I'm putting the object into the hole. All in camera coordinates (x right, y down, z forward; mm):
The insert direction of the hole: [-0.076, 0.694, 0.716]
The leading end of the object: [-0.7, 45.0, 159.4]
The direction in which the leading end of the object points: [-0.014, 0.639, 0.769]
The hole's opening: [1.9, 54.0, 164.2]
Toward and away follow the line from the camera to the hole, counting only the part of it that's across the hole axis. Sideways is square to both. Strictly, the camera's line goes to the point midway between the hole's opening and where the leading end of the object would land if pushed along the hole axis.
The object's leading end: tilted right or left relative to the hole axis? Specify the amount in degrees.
right, 3°
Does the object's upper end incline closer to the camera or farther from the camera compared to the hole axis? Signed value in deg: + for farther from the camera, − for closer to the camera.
-5
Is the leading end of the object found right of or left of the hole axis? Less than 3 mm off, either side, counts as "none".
left
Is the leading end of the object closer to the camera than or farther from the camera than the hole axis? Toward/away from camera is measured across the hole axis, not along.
farther
